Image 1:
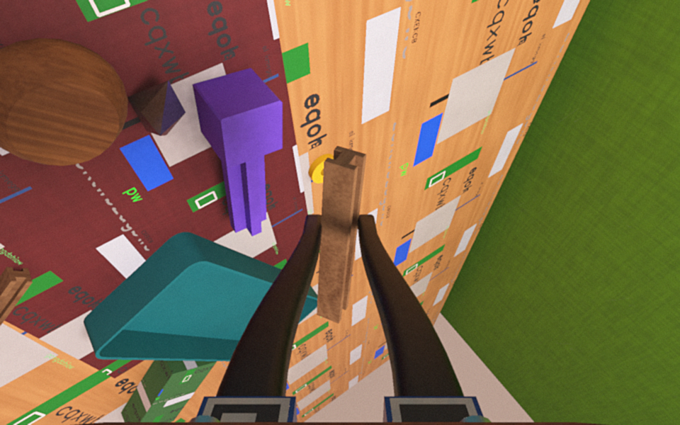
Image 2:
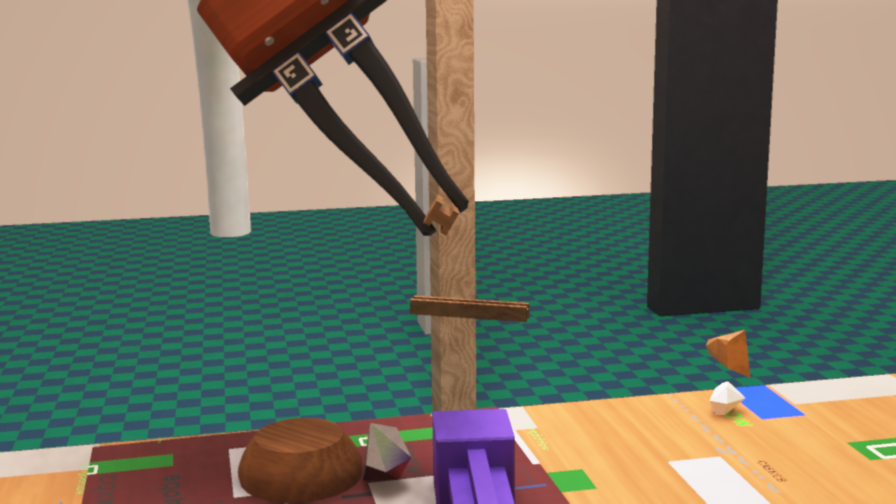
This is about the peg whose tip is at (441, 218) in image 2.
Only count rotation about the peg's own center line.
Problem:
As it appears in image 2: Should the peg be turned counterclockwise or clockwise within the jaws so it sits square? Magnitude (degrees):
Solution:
23° clockwise

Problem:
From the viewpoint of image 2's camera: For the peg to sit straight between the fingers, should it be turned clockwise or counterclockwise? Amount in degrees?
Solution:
23° clockwise
